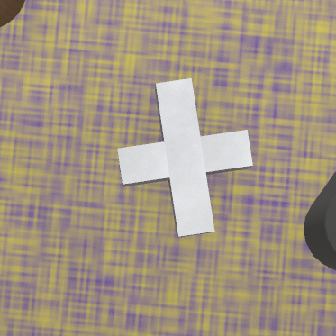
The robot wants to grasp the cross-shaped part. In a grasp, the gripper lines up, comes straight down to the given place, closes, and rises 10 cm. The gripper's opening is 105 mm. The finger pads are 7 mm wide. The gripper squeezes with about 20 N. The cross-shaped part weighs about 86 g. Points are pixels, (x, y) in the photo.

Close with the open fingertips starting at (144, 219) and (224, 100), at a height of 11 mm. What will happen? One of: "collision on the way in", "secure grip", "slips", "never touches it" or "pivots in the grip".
secure grip
